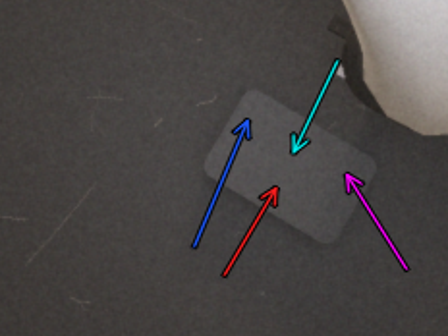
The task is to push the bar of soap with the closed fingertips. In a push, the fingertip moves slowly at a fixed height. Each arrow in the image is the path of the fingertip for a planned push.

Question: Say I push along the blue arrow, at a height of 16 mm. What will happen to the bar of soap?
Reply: It slides, and turns clockwise by about 40° (seen from above).
